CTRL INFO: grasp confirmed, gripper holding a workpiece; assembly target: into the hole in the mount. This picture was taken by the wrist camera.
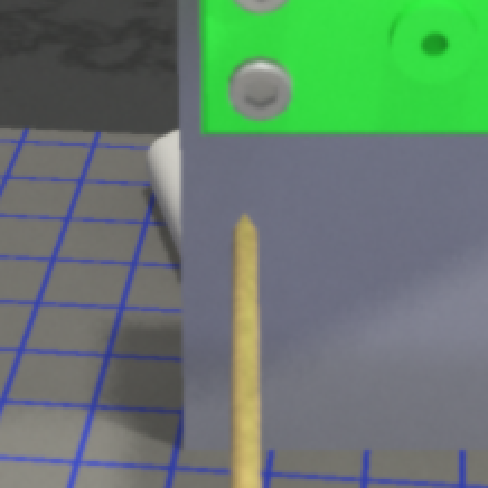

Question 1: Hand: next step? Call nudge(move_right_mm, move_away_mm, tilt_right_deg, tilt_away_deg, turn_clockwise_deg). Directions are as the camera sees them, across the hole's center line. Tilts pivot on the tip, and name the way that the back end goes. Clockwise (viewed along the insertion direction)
nudge(18.5, -11.1, 0, 0, 0)
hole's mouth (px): (434,44)
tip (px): (244,215)
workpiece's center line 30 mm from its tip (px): (245,409)
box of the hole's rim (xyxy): [420, 32, 448, 57]
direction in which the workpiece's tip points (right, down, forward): [0.00, -0.41, 0.91]
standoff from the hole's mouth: 8.8 mm
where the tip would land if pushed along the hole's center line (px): (244,168)
